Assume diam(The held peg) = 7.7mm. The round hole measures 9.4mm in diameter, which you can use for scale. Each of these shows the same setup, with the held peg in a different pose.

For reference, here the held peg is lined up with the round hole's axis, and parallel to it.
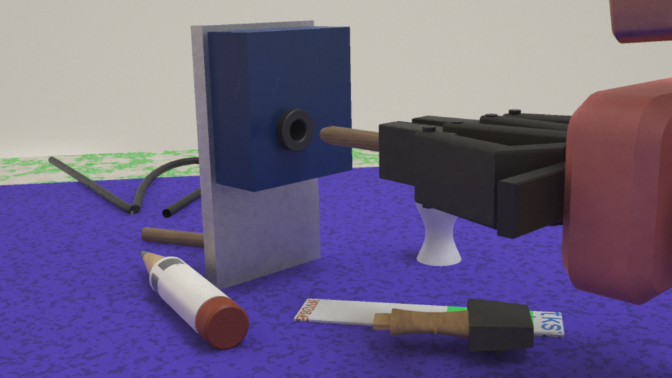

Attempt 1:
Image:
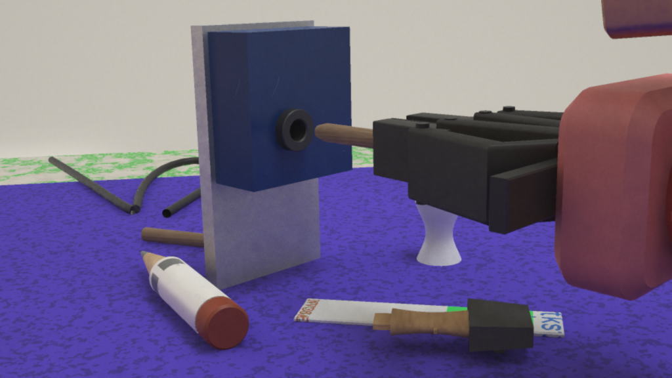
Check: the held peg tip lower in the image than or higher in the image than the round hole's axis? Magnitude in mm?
Higher, 1 mm

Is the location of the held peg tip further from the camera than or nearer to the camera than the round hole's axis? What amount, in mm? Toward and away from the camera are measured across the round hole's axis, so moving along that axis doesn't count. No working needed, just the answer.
Nearer, 2 mm

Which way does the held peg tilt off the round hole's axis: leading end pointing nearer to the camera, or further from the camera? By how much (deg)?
0.0 degrees

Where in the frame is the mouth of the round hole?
[298, 130]

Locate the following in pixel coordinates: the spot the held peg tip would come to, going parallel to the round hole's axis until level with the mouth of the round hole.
[296, 128]

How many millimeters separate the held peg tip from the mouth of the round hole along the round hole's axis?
14 mm
